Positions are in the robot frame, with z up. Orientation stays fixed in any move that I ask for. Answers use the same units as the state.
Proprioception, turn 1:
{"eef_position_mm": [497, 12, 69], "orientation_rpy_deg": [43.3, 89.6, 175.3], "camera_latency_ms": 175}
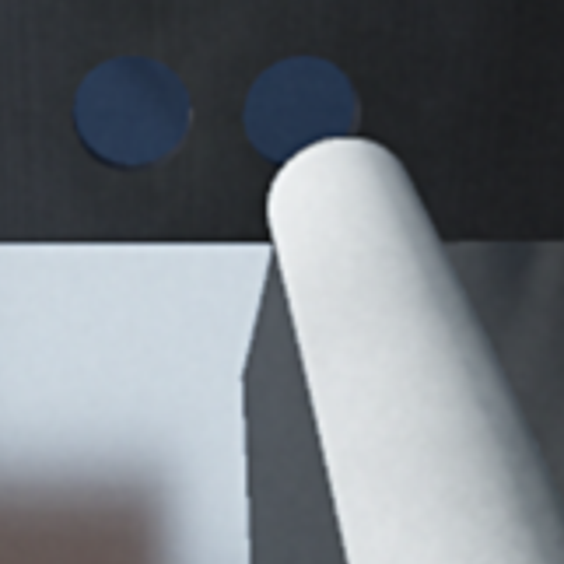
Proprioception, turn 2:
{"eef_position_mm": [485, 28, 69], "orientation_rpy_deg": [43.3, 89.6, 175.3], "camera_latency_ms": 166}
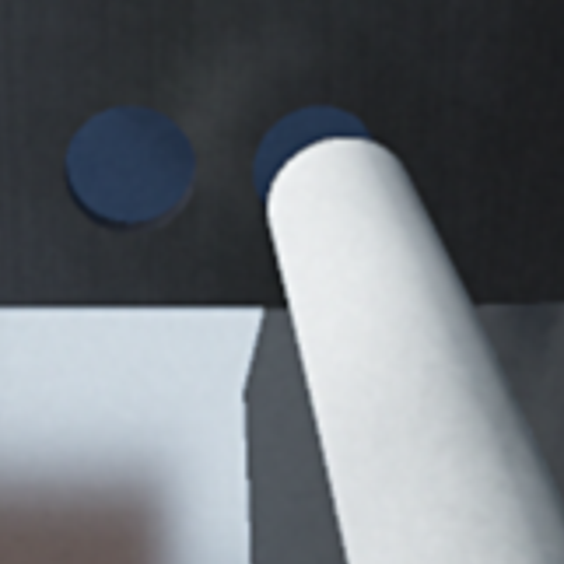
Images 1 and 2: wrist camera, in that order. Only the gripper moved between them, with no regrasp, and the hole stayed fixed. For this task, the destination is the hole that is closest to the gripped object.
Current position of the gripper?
[485, 28, 69]
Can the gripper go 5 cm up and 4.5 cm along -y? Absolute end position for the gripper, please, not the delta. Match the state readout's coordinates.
[485, -17, 119]
